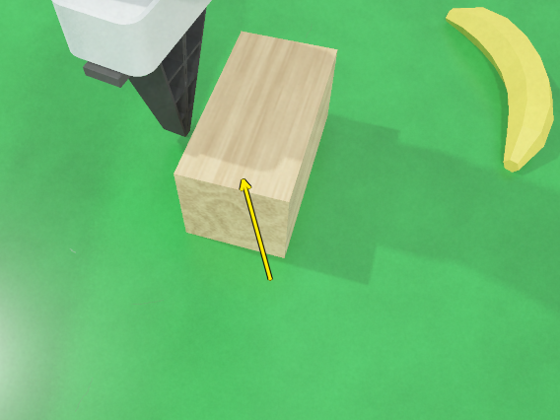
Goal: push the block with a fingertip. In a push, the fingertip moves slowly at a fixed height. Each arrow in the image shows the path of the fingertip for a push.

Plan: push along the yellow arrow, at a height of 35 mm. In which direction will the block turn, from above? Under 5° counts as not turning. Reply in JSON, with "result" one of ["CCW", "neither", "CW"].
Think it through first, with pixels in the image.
The push goes from (270, 278) to (243, 180).
In the image, it goes mostly up.
The center of mass is at (262, 140). Projected to the push's height, it's at (262, 132).
The push's line passes left of the center of mass.
Pushing up, left of the center of mass, turns it clockwise.
Answer: {"result": "CW"}
